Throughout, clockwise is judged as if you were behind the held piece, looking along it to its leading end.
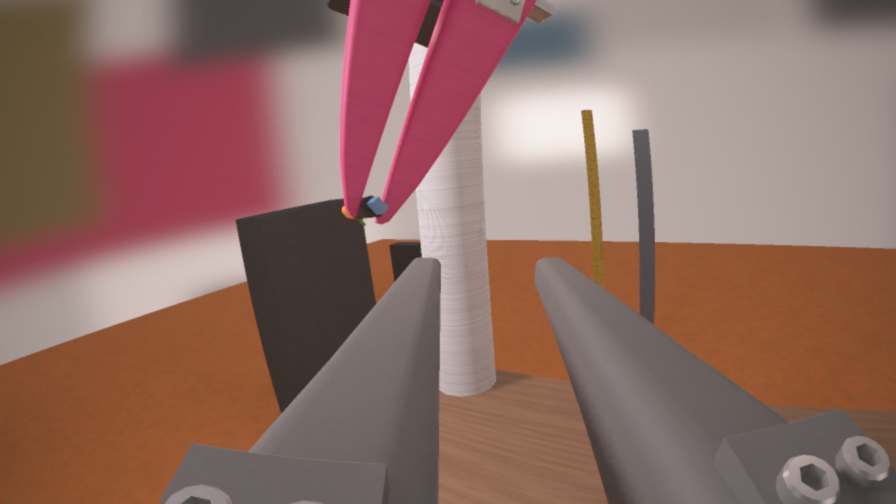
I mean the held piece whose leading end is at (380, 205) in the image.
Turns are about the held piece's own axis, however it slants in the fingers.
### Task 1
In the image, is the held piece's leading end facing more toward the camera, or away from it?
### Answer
Toward
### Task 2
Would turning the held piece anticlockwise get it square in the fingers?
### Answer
No
